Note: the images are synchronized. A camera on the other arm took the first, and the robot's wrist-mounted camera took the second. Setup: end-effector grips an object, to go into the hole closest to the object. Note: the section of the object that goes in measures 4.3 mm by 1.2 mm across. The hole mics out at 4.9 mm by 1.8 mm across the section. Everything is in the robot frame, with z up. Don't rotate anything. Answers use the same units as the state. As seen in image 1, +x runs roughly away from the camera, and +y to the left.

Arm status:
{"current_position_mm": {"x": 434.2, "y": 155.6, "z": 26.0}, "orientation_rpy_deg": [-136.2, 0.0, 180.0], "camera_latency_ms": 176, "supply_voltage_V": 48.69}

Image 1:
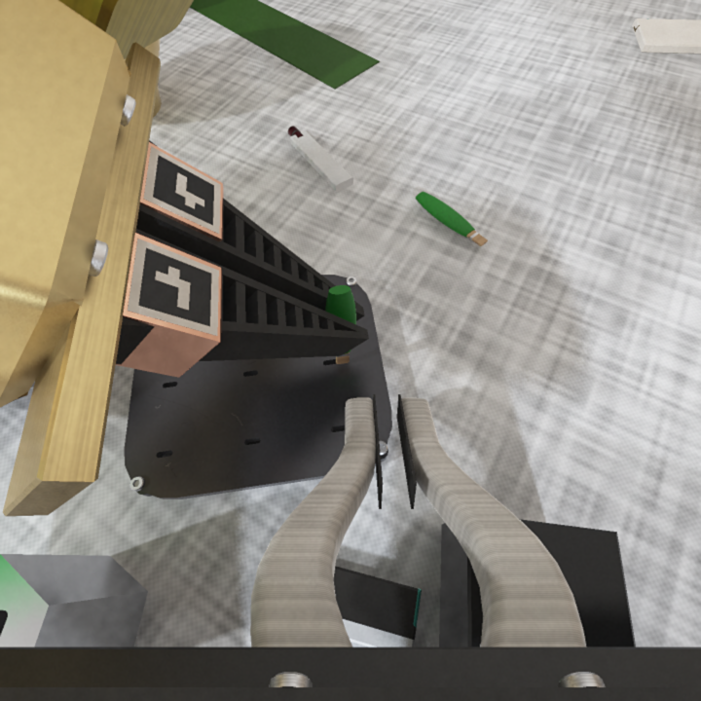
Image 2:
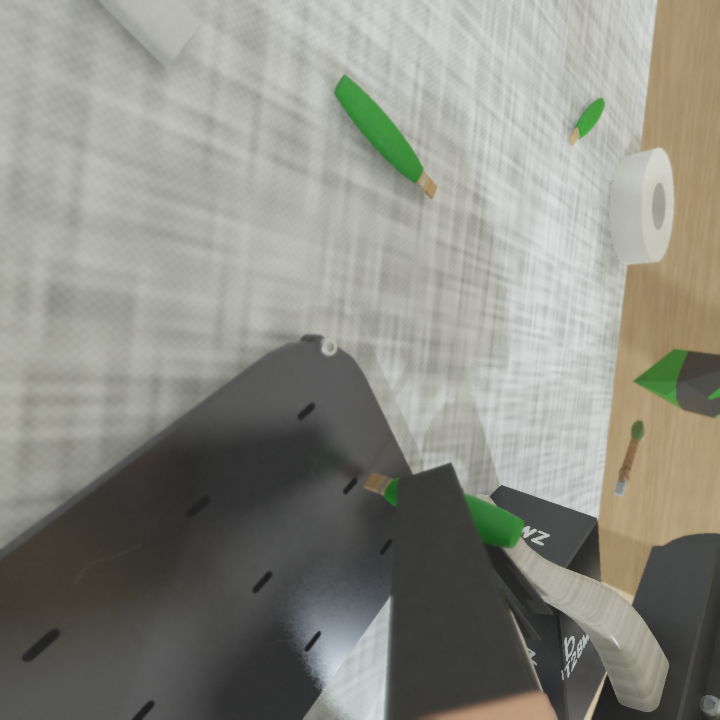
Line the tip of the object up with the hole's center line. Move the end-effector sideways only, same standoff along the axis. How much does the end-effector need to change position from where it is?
{"x": 1.5, "y": 4.0, "z": 0.0}

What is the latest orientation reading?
[-136.2, 0.0, 180.0]
